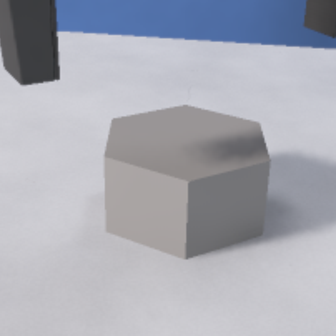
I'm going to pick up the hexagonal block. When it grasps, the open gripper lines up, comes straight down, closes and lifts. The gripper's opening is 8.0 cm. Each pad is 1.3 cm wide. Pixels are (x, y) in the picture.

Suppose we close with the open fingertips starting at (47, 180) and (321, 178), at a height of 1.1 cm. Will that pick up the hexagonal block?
Yes
